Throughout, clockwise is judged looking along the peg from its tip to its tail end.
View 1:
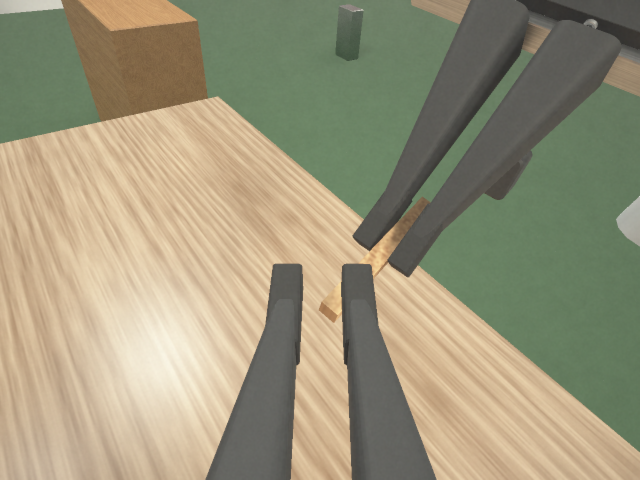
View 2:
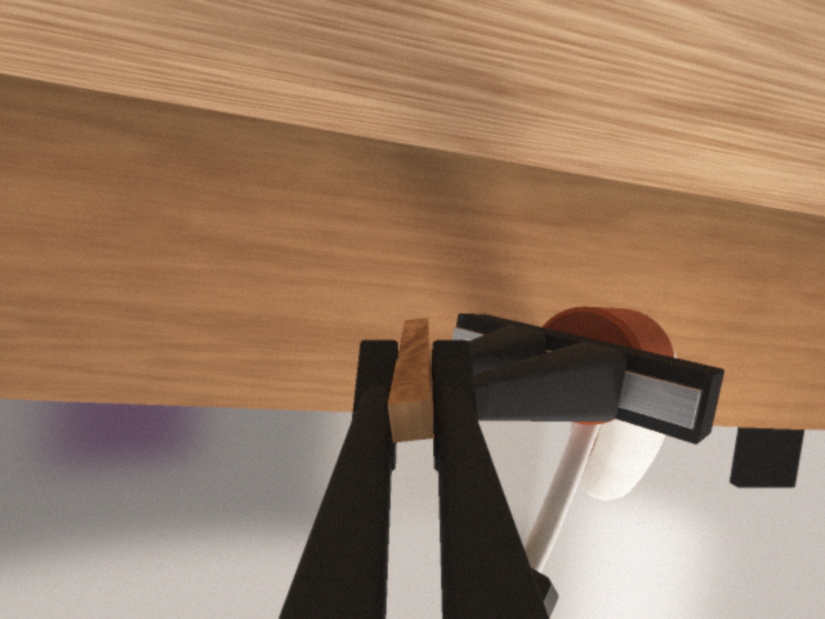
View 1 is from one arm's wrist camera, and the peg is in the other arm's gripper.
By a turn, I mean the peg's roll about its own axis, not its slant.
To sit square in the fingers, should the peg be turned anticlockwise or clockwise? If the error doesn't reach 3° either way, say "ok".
anticlockwise
